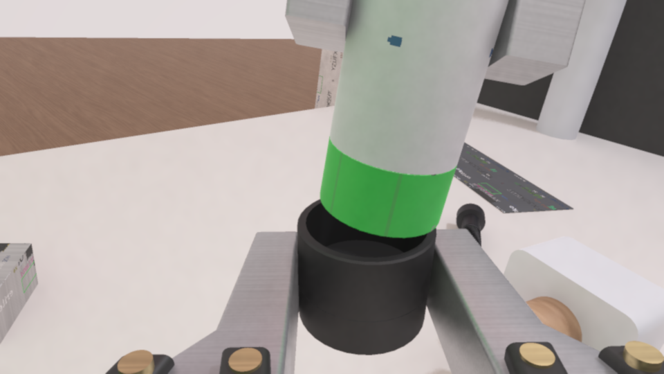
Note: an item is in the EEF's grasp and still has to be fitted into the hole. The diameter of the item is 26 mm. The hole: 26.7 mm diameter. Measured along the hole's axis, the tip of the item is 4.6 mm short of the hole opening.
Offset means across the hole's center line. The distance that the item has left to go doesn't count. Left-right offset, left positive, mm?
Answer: -2.5 mm

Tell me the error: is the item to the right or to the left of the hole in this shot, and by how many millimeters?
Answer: To the right, 2.5 millimeters

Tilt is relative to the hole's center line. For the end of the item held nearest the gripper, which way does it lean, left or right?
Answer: right

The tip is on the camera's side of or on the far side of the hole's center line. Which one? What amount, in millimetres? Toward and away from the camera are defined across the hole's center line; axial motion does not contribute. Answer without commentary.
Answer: camera's side, 0.1 mm

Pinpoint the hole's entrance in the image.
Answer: [366, 222]

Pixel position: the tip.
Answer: [379, 204]

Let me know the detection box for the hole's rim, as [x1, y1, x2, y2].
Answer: [305, 194, 427, 257]

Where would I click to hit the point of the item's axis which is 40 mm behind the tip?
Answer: [426, 7]

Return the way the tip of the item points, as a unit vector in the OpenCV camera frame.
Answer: [-0.16, 0.88, 0.44]

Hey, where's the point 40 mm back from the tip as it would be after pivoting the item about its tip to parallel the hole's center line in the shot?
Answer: [394, 4]

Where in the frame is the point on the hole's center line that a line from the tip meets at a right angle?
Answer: [367, 203]

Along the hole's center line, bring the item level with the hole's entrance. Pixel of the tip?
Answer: [377, 223]
